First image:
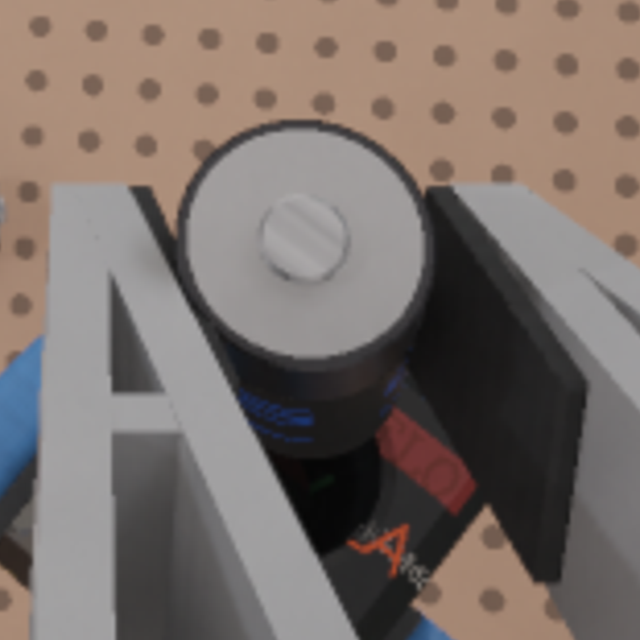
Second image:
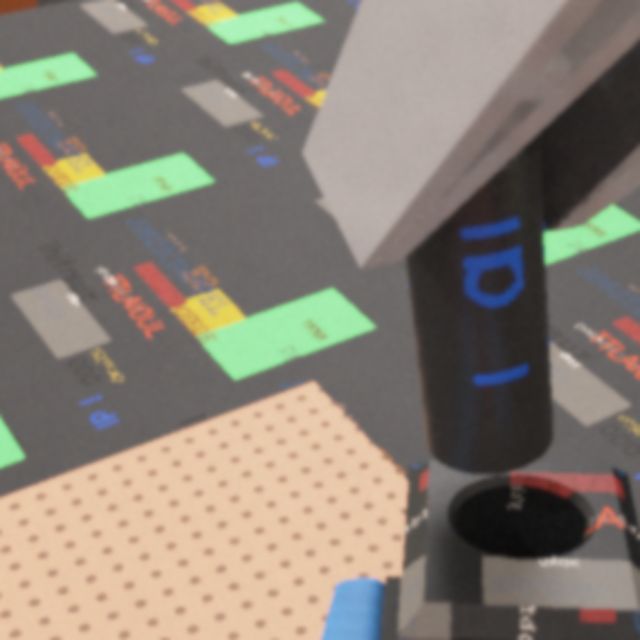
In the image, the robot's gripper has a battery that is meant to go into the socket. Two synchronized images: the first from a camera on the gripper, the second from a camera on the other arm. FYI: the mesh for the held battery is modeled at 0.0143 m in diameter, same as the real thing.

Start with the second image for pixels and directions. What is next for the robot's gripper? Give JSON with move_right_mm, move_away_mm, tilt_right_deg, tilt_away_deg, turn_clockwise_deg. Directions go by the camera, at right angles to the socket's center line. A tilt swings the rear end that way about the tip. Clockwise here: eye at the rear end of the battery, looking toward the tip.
{"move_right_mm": 4.1, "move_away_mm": -5.3, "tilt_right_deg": 6, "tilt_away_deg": 6, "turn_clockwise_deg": 0}
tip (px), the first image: (304,361)
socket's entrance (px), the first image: (286,460)
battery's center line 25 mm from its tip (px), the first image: (304,310)
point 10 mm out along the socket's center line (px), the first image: (307,447)
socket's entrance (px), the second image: (521,515)
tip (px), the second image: (490,437)
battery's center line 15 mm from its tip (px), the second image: (481,324)
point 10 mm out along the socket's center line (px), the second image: (527,437)
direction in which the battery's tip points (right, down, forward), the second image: [0.08, 0.84, 0.53]
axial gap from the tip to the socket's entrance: 6.5 mm
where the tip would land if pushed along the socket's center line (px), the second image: (487,485)
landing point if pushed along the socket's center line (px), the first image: (291,373)
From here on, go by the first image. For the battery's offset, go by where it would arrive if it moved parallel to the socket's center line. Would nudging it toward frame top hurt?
Yes
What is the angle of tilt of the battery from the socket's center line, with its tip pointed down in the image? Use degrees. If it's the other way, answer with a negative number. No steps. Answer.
0
